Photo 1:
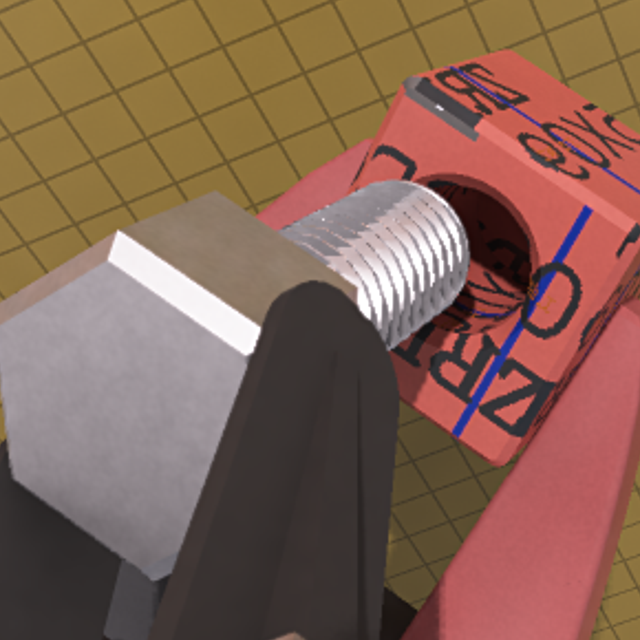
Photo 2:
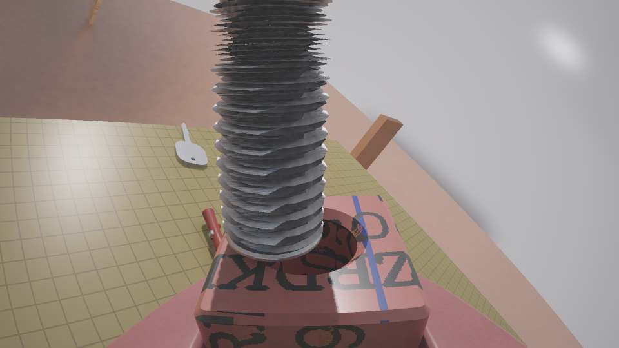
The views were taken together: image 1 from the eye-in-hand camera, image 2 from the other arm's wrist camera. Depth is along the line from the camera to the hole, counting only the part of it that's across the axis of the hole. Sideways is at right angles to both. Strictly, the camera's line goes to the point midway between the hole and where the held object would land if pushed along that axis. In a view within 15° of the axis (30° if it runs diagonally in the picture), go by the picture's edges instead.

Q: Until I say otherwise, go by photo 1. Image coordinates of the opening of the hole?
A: [454, 264]
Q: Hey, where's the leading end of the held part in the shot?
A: [405, 248]
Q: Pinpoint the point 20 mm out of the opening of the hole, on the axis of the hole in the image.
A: [388, 302]
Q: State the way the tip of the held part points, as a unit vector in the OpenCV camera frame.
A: [0.33, -0.30, 0.90]
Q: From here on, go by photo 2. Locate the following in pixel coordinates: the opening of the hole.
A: [307, 235]
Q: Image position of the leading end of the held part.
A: [274, 233]
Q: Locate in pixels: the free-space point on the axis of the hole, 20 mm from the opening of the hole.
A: [305, 142]
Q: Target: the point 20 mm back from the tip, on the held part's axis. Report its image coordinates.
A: [271, 136]
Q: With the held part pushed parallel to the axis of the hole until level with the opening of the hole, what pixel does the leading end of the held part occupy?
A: [274, 239]
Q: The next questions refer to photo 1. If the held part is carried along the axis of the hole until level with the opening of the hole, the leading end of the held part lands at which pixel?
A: [410, 246]
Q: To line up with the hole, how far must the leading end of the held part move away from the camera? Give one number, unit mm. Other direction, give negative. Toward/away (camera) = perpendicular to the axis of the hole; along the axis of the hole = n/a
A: -4.5
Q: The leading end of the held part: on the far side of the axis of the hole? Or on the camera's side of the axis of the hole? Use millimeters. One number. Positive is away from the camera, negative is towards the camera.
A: +4.5
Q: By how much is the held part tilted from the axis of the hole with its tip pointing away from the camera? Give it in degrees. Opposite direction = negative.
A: +1
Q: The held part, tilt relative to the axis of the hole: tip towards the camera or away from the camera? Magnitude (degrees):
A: 1° away
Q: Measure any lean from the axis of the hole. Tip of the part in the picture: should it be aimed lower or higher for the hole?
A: lower
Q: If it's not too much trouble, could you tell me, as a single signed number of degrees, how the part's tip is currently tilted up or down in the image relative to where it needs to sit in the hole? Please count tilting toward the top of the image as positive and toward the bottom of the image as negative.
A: +2°
